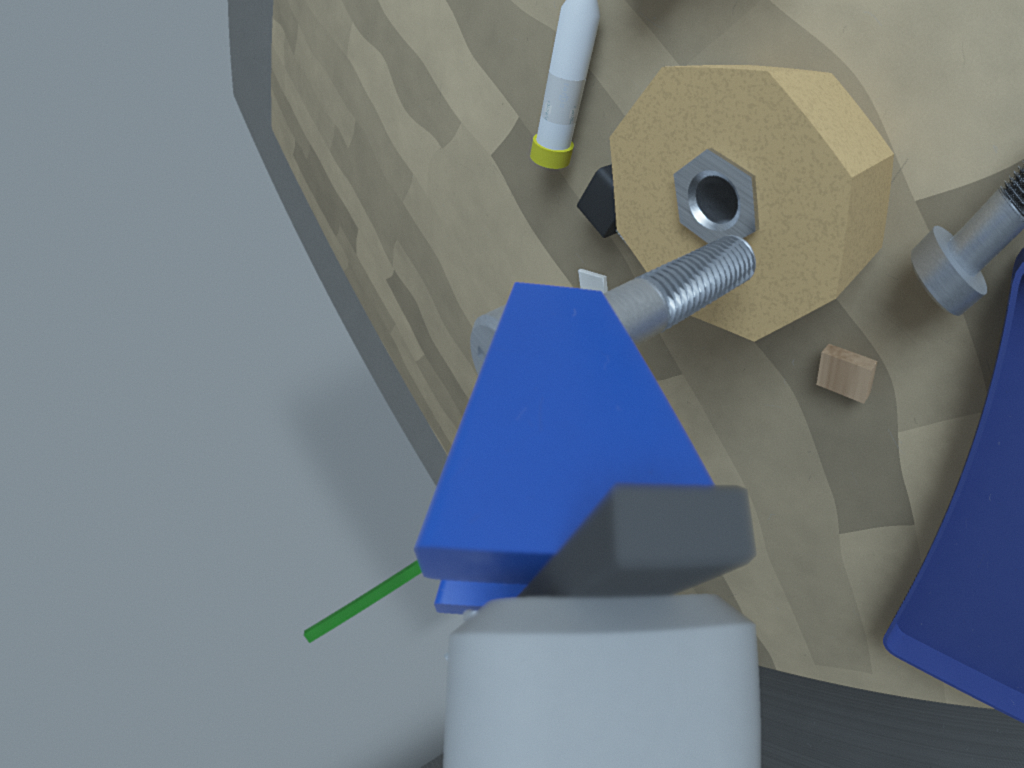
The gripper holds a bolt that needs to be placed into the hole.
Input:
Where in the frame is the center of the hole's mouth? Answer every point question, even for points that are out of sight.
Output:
(713, 201)

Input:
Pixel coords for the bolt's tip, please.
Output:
(736, 258)

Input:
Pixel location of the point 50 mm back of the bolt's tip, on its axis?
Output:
(626, 316)

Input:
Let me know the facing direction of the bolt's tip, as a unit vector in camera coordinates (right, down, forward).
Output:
[0.82, -0.44, 0.37]

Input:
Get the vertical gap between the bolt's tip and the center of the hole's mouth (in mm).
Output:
11.7 mm

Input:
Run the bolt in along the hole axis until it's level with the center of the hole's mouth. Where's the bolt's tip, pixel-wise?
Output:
(753, 247)

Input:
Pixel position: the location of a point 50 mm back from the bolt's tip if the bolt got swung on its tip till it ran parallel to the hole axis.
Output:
(636, 319)

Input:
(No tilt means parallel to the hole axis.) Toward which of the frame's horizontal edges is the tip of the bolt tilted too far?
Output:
Toward the bottom edge

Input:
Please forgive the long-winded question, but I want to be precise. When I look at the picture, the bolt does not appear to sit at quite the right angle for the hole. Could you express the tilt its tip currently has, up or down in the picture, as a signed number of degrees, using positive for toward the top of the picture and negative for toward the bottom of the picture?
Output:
-2°

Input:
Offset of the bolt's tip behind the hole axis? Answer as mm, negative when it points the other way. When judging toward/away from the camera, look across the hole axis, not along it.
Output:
-5.6

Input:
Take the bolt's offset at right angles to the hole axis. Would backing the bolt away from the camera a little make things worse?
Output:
No

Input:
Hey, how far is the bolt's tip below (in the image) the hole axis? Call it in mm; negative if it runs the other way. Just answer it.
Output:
19.8

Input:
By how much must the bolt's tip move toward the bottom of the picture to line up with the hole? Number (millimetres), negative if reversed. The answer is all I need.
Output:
-19.8

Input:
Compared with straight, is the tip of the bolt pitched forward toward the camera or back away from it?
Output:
The tip is pitched forward toward the camera.

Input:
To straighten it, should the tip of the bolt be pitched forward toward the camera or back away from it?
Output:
The tip should be pitched back away from the camera.
